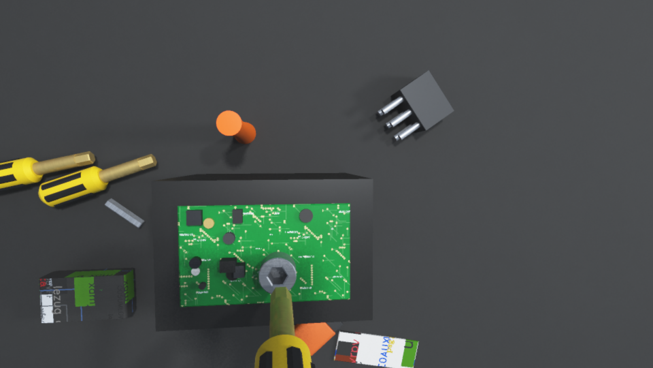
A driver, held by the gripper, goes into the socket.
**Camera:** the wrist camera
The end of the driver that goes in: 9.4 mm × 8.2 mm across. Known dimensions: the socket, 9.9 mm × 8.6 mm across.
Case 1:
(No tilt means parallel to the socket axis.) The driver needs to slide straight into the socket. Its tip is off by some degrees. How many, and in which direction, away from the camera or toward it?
8 degrees, toward the camera.
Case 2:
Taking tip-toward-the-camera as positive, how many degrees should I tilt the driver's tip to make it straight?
-8 degrees
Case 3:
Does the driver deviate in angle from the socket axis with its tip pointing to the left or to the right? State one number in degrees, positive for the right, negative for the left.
-3
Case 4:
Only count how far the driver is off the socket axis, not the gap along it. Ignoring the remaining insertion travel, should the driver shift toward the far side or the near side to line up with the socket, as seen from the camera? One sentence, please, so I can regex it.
It should shift toward the near side.
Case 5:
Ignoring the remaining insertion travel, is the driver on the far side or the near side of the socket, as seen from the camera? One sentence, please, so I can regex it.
It is on the far side.
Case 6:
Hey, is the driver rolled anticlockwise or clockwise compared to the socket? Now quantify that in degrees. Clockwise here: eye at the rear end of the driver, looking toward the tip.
0°
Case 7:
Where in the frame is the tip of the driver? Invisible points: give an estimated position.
(280, 294)
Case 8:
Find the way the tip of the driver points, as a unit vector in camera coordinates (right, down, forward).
[-0.14, -0.20, 0.97]
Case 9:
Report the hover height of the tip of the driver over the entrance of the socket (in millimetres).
19
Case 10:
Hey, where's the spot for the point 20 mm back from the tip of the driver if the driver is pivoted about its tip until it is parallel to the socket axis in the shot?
(279, 313)
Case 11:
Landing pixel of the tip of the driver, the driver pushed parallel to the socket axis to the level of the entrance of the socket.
(281, 280)
